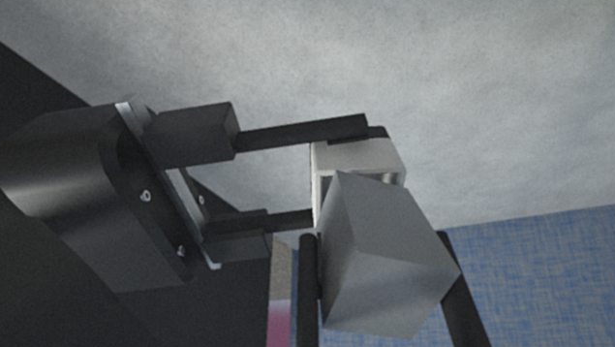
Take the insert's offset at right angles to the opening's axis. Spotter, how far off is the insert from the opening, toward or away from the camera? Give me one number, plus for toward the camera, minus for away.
+2 mm

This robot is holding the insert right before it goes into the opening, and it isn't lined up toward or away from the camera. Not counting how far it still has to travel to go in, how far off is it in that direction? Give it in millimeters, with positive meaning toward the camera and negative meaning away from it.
+2 mm

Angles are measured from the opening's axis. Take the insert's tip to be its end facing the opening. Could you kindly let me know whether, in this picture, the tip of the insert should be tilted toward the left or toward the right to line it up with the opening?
The tip should be tilted toward the right.

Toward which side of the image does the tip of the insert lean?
Left

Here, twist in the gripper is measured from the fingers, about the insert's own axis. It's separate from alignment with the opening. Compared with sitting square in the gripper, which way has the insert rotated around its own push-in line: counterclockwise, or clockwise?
It has rotated clockwise, by 17 degrees.

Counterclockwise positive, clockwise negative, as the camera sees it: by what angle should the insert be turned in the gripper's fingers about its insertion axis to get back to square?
17°

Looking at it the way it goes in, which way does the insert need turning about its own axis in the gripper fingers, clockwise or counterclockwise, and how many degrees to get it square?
17° counterclockwise

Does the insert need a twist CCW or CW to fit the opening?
It needs an 18° twist CCW.

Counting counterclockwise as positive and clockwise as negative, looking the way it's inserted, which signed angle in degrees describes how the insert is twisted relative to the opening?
-18°

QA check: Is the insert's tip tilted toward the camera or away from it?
The tip is tilted 7° away from the camera.
